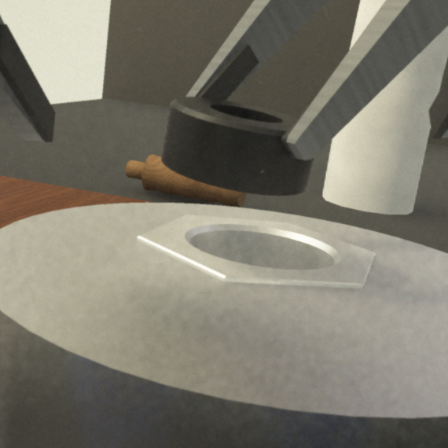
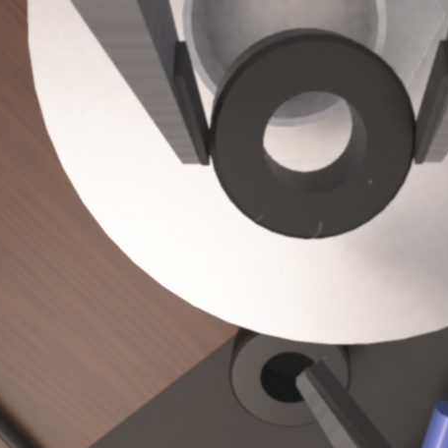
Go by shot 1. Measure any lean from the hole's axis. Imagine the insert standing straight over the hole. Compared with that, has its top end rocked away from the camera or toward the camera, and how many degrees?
Toward the camera, 5 degrees.

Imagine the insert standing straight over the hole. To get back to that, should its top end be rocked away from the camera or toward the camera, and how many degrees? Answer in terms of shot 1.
Away from the camera, 5 degrees.

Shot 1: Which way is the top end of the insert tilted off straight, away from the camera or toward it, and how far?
Toward the camera, 5 degrees

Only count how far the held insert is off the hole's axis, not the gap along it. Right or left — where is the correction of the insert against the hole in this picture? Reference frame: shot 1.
Right

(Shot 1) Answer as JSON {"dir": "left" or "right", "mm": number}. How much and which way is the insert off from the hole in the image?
{"dir": "left", "mm": 10}

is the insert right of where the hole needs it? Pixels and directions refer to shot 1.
no

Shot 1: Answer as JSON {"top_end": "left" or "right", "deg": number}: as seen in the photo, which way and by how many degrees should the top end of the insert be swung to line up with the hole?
{"top_end": "left", "deg": 4}

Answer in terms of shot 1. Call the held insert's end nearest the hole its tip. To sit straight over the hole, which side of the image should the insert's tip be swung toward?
Right

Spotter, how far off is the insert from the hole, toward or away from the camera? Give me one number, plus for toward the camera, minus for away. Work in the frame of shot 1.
+15 mm
